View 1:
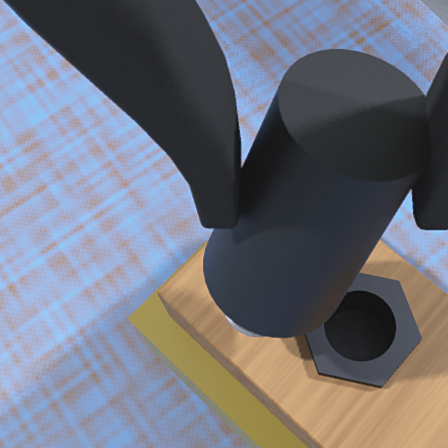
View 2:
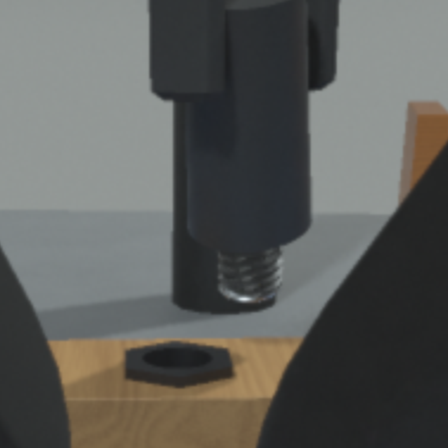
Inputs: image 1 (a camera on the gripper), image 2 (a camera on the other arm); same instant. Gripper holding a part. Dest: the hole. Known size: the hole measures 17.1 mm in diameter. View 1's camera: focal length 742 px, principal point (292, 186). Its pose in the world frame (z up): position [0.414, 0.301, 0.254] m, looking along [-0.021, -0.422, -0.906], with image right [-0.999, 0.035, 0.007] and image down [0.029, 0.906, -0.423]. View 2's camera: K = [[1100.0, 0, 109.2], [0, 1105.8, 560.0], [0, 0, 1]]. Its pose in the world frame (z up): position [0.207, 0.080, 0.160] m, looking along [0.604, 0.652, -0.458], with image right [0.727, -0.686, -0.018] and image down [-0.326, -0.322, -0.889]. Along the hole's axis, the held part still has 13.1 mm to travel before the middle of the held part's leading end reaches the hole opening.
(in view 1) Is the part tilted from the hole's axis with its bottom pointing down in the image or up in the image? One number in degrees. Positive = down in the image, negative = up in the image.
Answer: +9
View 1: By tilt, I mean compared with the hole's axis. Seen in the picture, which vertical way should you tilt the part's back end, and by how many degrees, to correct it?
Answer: Down, 9°
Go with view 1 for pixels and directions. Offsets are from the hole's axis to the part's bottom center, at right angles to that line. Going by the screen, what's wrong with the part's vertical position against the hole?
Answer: It's high
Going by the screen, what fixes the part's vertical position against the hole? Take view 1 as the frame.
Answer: Bring it lower
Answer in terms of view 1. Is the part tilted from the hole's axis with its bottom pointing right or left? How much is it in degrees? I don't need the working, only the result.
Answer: 15° left
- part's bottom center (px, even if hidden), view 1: (255, 305)
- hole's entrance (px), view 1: (360, 325)
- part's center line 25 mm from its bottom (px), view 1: (284, 251)
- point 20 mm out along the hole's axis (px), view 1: (368, 301)
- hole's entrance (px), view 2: (177, 357)
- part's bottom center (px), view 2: (250, 286)
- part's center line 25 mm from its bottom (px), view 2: (248, 190)
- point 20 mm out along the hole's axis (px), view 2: (178, 273)
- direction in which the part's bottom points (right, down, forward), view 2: [0.11, 0.72, 0.69]
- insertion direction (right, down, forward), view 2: [0.02, 0.89, 0.46]
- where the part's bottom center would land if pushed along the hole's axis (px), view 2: (248, 338)
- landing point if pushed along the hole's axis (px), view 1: (257, 320)
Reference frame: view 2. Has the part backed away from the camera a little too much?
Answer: Yes
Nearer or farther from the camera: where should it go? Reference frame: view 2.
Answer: nearer
